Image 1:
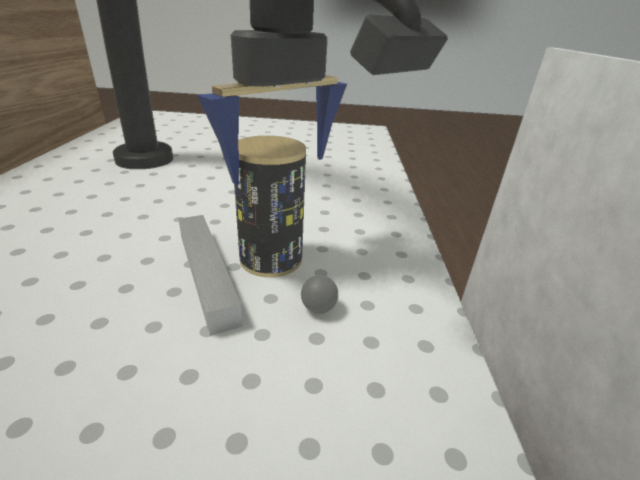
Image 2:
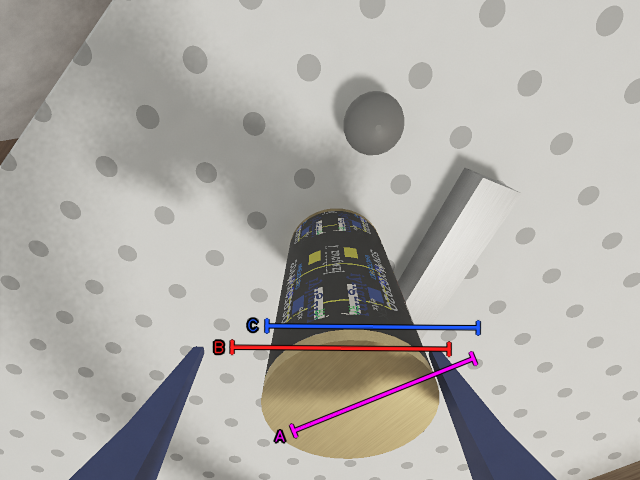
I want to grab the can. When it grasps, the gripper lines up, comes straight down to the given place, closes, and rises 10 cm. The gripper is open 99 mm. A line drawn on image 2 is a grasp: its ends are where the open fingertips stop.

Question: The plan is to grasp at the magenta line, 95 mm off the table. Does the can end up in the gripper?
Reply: No
